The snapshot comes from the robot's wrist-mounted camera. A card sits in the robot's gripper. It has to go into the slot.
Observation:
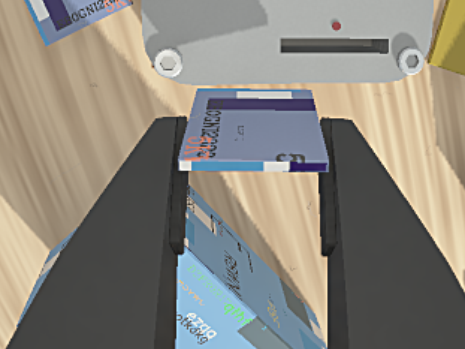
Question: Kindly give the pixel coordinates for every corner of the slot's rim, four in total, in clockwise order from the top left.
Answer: [280, 38], [389, 39], [388, 53], [280, 53]

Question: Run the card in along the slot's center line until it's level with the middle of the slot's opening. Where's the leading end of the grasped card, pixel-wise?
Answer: [250, 86]

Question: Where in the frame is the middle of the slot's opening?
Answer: [335, 45]

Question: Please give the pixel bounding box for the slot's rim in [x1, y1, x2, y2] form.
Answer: [280, 38, 389, 53]

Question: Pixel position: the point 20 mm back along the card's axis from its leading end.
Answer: [253, 133]

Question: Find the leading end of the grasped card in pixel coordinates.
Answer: [254, 93]

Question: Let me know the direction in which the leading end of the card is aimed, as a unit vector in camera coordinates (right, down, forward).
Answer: [0.01, -0.47, 0.88]

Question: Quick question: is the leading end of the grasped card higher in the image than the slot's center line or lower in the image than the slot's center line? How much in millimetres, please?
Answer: 9.1 mm lower

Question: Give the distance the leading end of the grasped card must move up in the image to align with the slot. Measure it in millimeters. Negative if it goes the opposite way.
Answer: 9.1

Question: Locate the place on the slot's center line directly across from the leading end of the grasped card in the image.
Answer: [343, 50]

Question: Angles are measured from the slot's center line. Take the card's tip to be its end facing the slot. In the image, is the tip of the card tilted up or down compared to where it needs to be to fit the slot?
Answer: up

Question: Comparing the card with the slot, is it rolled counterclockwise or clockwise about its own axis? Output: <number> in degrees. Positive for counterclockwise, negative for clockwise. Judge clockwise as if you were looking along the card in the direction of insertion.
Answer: 0

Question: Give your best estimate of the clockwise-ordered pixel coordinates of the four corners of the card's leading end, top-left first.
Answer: [197, 88], [311, 89], [310, 98], [197, 97]

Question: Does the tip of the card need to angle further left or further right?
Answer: Further left

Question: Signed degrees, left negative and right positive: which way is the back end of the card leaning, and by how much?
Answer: -6°

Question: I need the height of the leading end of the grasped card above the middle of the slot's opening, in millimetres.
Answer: 6.8
